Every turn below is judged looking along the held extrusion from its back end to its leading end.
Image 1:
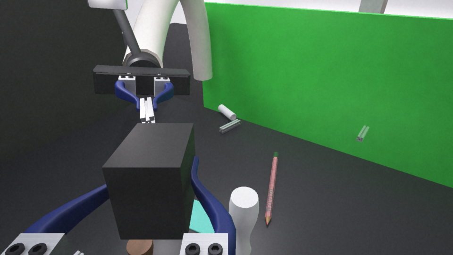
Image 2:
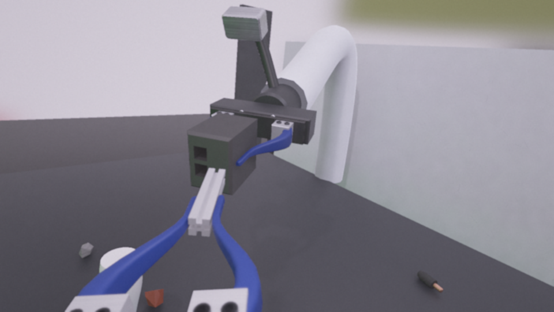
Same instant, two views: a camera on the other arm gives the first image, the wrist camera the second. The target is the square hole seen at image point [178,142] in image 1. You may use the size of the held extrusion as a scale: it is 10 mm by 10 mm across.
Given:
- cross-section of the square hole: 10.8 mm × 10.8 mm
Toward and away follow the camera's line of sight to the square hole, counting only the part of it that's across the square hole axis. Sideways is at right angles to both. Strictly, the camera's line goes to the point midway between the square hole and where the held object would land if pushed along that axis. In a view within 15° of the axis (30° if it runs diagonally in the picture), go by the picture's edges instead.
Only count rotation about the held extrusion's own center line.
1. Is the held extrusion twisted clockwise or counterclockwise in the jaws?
clockwise
